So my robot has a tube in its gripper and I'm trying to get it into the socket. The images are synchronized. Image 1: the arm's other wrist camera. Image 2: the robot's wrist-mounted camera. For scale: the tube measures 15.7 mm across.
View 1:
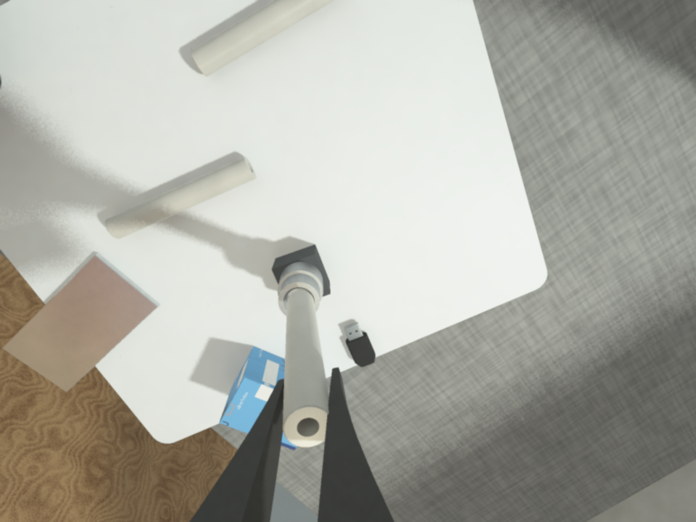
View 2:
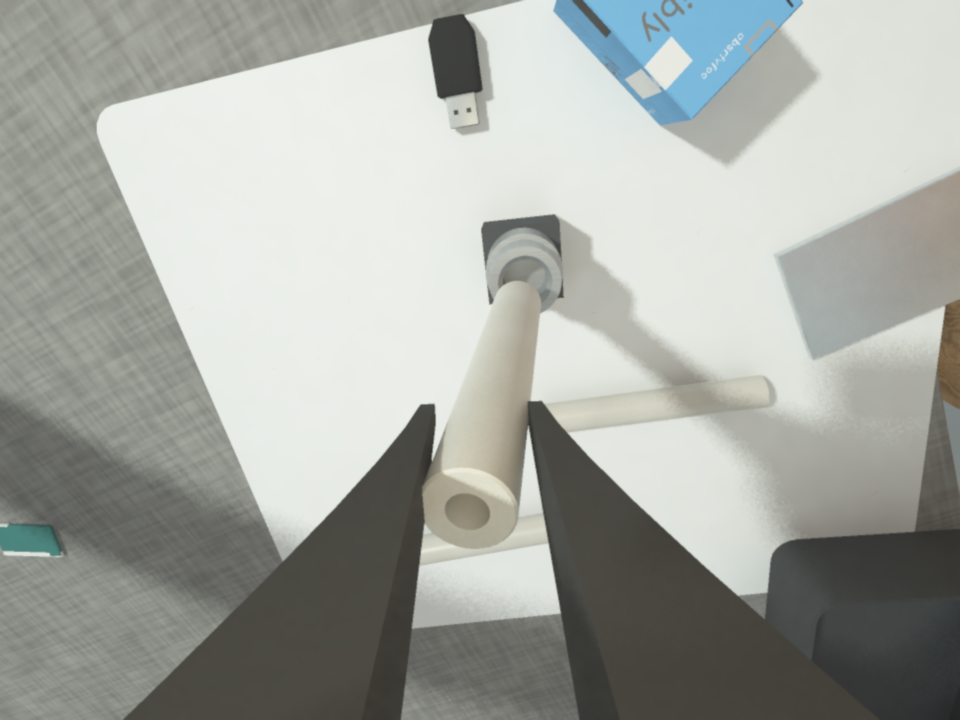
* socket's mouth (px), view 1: (299, 301)
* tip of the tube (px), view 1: (300, 303)
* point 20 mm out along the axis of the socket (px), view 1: (297, 316)
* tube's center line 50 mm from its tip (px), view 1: (303, 344)
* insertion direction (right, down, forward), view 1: [-0.07, -0.32, 0.94]
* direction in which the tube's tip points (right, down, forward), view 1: [-0.14, -0.27, 0.95]
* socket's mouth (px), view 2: (525, 282)
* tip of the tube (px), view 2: (517, 303)
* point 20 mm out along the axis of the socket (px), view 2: (526, 297)
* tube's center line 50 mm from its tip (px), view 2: (502, 365)
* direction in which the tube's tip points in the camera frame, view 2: [0.14, -0.41, 0.90]
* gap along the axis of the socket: 1.25 cm
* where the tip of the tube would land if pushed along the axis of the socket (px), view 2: (517, 294)
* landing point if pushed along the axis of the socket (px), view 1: (301, 294)

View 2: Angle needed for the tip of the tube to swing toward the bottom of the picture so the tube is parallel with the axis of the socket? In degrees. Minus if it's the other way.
2.1

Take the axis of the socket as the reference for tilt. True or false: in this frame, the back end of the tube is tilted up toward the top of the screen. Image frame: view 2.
False

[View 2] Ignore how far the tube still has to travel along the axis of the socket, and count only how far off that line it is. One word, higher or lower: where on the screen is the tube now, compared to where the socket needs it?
lower

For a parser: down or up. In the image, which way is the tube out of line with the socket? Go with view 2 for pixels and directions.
down

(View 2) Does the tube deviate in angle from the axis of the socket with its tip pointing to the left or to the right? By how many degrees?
right, 4.9 degrees

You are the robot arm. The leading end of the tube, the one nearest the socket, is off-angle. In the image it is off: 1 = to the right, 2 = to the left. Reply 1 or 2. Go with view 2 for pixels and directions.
1

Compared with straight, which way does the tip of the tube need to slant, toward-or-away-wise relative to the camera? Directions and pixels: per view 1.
Toward the camera

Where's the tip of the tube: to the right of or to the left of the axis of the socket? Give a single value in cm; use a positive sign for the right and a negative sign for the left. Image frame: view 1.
0.10
